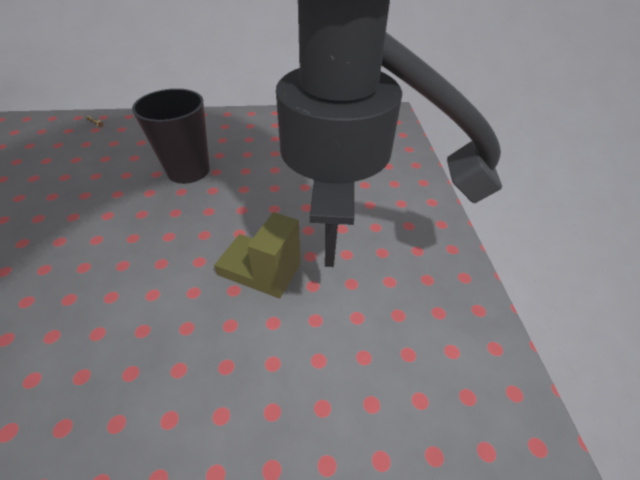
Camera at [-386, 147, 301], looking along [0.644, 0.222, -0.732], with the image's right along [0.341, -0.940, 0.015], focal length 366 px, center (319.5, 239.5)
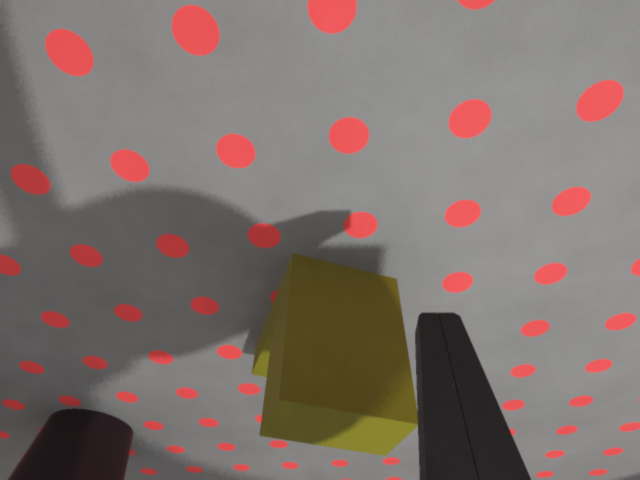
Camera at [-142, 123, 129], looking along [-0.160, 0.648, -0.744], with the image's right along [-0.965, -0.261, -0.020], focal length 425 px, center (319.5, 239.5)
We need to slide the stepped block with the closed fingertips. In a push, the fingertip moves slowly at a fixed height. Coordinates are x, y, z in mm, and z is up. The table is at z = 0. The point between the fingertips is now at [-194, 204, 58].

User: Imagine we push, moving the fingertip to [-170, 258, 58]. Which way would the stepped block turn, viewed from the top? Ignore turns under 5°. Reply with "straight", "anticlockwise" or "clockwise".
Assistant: anticlockwise

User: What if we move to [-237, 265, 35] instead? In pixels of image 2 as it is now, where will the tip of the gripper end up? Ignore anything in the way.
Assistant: [455, 381]

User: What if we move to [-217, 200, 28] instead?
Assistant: [487, 250]

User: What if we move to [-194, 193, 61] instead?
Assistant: [455, 304]

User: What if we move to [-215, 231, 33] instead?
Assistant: [441, 319]

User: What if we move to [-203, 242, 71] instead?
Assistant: [413, 430]

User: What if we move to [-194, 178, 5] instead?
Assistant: [439, 140]

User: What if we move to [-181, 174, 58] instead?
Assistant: [437, 227]
